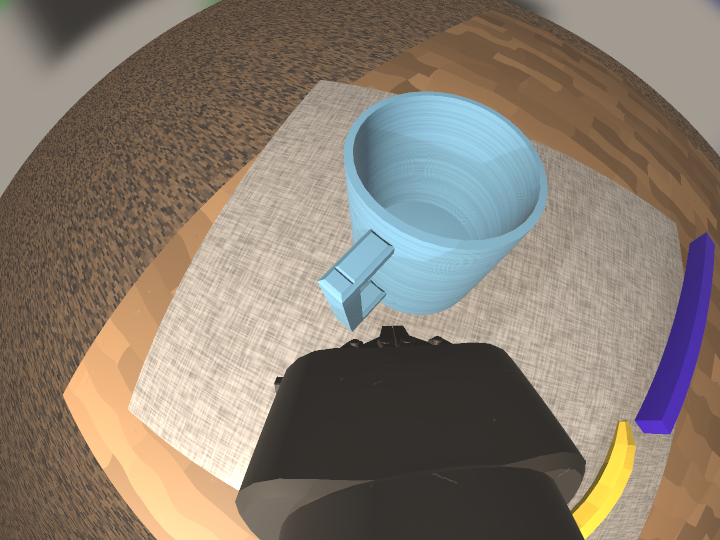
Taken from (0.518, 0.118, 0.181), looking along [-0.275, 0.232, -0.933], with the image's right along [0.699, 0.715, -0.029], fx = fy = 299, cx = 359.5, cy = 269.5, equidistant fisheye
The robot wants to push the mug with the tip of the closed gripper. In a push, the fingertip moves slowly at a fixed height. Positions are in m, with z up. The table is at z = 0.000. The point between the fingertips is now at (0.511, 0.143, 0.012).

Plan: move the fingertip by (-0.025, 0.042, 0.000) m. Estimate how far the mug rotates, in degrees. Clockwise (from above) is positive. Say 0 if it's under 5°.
0
